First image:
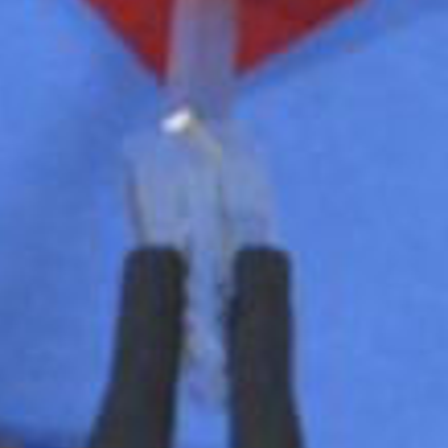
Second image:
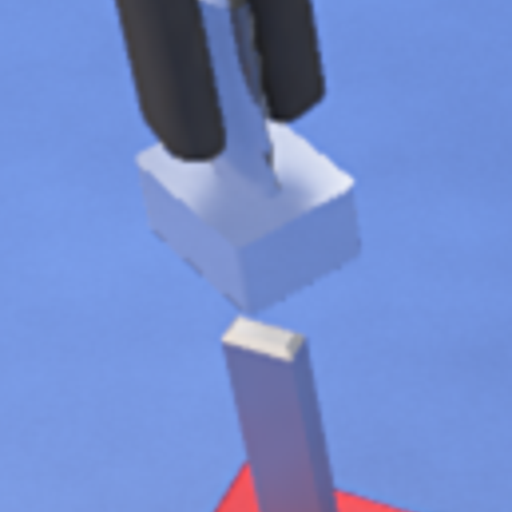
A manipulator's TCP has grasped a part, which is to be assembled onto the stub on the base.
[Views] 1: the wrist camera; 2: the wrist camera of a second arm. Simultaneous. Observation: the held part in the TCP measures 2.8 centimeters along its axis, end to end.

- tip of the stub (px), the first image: (195, 146)
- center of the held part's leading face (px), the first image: (204, 197)
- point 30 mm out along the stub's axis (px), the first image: (180, 333)
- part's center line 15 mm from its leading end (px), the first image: (205, 284)
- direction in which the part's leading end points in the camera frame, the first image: [-0.05, -0.51, 0.86]
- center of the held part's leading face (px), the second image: (255, 241)
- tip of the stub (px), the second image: (262, 331)
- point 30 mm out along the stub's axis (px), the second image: (213, 94)
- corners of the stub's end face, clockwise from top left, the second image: (239, 318), (293, 333), (285, 346), (231, 330)
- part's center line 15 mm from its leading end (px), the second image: (233, 110)
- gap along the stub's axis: 10.5 mm
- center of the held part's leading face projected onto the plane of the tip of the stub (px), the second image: (270, 319)
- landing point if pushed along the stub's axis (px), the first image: (208, 138)
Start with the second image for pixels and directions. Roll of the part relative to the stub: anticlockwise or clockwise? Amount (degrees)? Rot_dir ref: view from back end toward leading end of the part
28 deg clockwise
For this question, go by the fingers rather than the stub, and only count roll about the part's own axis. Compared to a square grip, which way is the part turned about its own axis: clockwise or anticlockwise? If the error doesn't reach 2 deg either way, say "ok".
anticlockwise
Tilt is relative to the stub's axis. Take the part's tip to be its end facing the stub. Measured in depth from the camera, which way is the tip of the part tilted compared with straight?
Toward the camera
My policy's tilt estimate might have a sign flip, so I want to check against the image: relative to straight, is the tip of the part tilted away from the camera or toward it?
The tip is tilted toward the camera.
